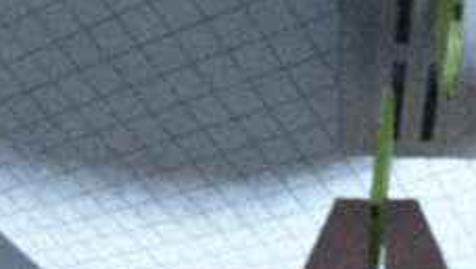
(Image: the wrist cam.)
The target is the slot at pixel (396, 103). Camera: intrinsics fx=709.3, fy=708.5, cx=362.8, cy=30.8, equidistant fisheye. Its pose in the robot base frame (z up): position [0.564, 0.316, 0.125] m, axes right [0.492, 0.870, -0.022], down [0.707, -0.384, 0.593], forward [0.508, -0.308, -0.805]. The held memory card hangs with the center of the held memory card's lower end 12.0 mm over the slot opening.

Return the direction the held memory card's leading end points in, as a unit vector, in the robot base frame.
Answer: [0.04, 0.07, -1.00]

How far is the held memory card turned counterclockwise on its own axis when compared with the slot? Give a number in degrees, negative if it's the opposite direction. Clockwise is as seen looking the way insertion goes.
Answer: 2.7

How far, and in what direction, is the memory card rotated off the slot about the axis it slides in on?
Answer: 2.7 degrees counterclockwise

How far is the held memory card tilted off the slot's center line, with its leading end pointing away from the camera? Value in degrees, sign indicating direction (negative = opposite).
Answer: 0.3

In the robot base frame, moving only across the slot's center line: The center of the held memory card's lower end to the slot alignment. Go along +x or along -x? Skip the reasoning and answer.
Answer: +x

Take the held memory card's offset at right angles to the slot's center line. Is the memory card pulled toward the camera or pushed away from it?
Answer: pulled

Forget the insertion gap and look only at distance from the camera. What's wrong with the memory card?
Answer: Too close to the camera.

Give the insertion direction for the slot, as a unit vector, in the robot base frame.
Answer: [0.00, 0.00, -1.00]

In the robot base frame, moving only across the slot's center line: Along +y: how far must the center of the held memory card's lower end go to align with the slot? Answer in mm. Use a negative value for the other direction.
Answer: 0.0

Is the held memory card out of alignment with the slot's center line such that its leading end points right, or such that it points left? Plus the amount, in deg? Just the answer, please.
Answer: Right, 4.9°

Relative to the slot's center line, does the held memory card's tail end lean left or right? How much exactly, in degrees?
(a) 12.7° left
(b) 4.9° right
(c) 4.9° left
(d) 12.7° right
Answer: c
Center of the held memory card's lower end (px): (388, 127)
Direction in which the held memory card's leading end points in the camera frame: [0.11, -0.59, 0.80]
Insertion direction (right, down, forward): [0.02, -0.59, 0.80]
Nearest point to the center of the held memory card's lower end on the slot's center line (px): (396, 139)
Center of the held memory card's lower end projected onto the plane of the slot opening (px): (387, 91)
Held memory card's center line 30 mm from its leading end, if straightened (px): (388, 236)
